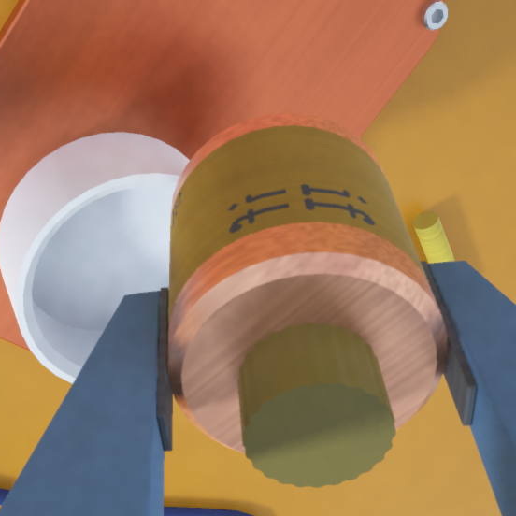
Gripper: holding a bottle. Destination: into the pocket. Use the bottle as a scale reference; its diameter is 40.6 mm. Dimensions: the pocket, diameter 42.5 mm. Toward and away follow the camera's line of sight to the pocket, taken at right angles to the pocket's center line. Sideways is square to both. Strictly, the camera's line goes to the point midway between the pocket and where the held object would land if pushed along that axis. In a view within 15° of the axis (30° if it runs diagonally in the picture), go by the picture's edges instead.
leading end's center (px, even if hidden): [277, 209]
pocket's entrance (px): [140, 290]
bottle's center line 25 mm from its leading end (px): [291, 287]
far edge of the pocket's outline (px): [195, 351]
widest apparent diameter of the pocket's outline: 214 px
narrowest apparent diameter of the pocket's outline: 176 px
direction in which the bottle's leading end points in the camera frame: [0.00, -0.64, 0.77]
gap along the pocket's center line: 6.4 mm
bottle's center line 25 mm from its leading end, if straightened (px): [342, 271]
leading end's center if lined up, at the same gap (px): [150, 307]
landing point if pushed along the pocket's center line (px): [263, 196]
